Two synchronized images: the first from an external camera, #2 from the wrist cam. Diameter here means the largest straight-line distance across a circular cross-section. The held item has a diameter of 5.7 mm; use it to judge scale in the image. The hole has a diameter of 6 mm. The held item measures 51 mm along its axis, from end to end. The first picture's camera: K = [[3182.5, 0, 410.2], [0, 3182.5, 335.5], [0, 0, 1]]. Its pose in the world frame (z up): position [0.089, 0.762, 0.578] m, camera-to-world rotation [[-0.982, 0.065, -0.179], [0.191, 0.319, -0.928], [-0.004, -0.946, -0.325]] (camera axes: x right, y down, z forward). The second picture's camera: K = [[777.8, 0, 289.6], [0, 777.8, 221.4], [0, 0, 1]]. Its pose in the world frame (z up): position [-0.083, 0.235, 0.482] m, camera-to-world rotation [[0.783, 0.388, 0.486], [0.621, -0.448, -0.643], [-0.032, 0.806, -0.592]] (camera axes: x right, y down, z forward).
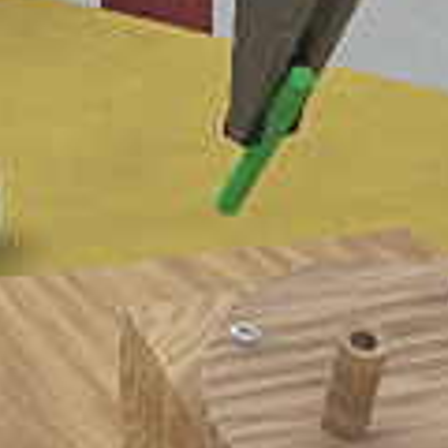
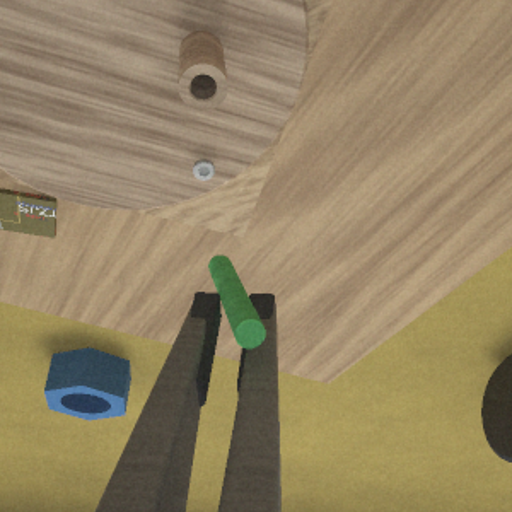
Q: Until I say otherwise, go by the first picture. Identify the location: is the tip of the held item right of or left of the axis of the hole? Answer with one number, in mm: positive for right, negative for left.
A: -35.4
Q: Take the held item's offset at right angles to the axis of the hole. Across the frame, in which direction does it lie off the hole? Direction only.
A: left
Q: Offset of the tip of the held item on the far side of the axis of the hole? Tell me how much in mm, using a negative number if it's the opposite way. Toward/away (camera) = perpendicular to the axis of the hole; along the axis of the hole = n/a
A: 25.1
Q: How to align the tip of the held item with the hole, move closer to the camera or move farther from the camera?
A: closer
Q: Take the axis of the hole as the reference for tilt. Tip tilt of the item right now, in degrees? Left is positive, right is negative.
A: +12°
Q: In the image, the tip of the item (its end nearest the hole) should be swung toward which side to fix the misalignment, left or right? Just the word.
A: right
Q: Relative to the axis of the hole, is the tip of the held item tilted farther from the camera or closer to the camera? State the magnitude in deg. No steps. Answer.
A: farther, 16°
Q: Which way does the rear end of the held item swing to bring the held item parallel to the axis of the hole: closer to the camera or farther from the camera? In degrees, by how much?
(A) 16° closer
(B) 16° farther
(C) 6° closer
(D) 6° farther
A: B
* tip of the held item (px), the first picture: (226, 205)
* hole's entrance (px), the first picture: (363, 339)
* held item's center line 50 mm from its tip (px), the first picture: (301, 79)
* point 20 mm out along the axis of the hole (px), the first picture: (381, 269)
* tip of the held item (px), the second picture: (219, 265)
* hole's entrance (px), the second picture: (203, 87)
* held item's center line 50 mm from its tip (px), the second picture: (249, 332)
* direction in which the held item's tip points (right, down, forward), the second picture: [-0.20, -0.19, 0.96]
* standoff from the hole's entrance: 8.1 mm
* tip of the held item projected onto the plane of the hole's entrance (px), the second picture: (218, 247)
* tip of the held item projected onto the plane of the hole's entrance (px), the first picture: (221, 233)
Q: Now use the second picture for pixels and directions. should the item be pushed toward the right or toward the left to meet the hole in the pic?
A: toward the left
